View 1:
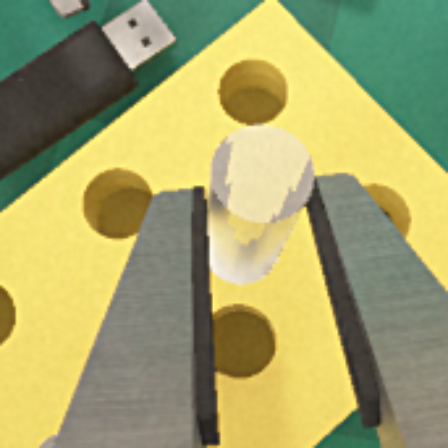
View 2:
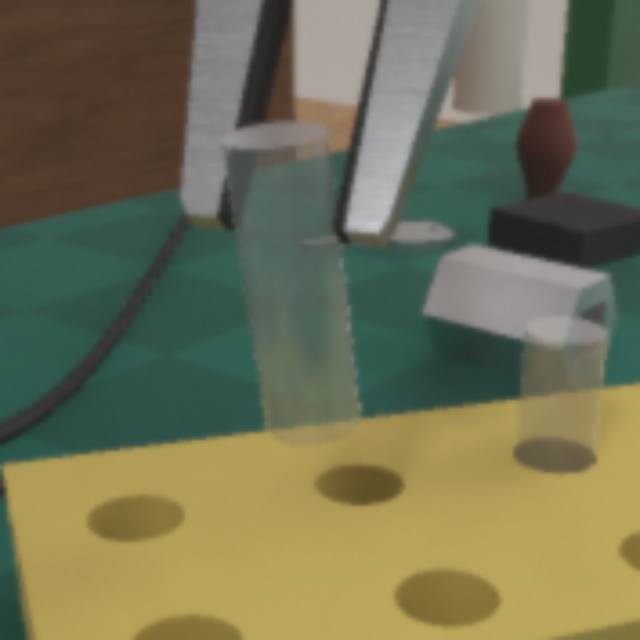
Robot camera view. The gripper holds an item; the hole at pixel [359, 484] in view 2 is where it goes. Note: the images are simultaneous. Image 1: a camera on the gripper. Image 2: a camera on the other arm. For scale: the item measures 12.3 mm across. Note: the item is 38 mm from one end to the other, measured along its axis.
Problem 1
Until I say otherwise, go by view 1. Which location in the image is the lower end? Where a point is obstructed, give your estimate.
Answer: (240, 247)
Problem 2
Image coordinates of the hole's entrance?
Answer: (238, 341)
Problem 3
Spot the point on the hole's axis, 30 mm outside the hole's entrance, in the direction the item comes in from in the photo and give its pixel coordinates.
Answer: (233, 334)
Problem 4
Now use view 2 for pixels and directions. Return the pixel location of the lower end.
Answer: (314, 425)
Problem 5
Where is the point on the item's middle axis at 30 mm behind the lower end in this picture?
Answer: (283, 199)
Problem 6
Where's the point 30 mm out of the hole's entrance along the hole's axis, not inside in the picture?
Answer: (362, 286)
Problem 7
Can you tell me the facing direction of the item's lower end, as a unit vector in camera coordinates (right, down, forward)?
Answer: [0.07, 0.86, 0.50]
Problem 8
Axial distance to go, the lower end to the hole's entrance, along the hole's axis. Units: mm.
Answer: 15 mm
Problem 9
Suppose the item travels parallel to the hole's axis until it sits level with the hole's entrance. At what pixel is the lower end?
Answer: (314, 527)
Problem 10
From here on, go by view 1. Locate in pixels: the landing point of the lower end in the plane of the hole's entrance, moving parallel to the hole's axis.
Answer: (242, 259)
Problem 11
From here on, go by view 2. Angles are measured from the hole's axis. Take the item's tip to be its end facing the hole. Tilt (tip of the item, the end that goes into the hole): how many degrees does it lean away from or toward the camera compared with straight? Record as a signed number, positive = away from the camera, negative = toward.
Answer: 3°
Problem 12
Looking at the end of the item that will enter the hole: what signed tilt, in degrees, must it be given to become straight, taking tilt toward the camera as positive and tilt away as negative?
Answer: 3°
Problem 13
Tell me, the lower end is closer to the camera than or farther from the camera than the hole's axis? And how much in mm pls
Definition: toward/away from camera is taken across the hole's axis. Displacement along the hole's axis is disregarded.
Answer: closer, 13 mm
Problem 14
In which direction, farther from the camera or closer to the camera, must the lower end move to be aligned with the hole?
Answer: farther
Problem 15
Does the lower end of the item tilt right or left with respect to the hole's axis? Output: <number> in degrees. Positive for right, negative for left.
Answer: 7
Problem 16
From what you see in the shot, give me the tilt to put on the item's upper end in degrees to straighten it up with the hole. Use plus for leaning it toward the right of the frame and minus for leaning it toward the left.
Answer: 7°
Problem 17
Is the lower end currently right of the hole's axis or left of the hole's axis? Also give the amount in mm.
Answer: left, 6 mm
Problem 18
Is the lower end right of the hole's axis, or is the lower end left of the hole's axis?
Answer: left
